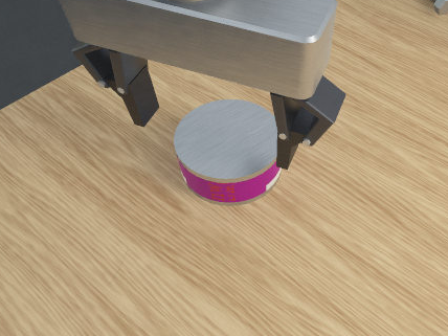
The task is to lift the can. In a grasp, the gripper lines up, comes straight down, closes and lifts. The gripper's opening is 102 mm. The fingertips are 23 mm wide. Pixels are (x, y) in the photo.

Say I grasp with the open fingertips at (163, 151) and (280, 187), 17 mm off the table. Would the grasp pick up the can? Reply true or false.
true
